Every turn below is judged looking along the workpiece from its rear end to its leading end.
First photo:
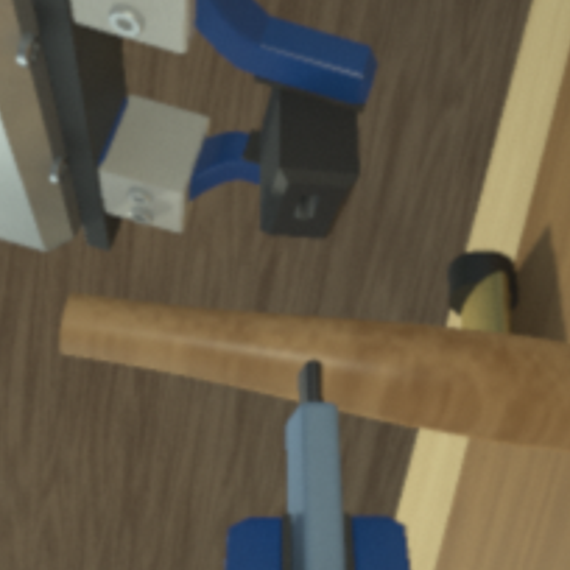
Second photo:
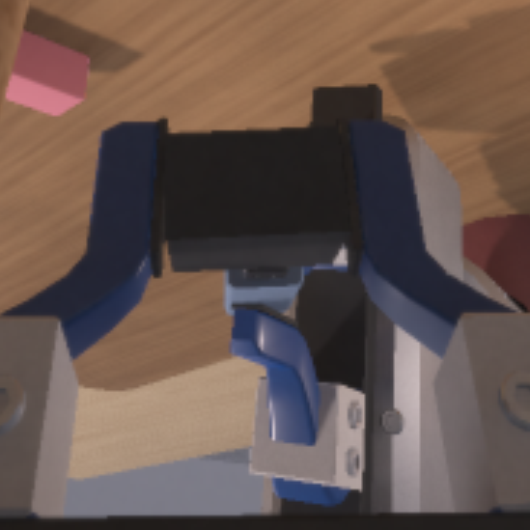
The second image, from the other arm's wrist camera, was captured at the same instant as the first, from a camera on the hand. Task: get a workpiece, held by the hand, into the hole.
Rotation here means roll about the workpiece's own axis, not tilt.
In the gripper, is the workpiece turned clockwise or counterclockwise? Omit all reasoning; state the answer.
Clockwise
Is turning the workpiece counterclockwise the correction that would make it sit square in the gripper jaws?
Yes
